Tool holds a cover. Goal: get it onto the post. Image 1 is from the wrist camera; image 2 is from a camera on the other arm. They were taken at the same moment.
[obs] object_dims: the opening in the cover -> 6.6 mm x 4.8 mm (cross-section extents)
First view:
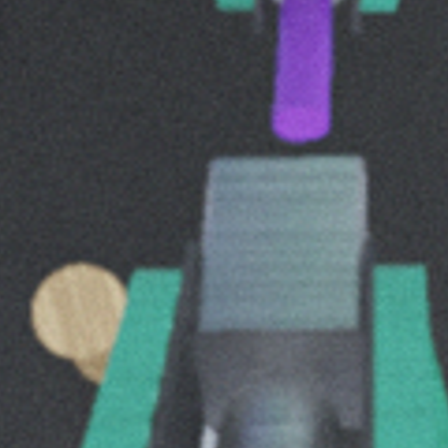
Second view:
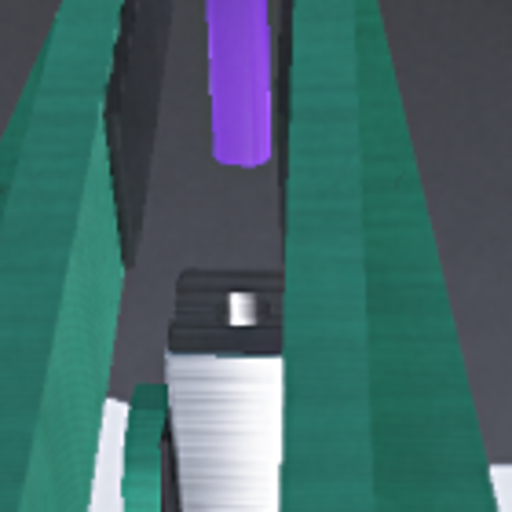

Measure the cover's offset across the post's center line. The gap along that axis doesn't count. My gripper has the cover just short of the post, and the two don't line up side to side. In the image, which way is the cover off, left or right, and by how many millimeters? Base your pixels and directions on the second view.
Left, 0.8 mm

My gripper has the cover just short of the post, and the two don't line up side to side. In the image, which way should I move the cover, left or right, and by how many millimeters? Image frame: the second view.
Right, 0.8 mm

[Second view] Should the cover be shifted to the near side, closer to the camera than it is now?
No

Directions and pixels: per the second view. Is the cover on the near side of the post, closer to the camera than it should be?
Yes

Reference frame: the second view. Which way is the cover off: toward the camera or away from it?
Toward the camera, 3.6 mm.
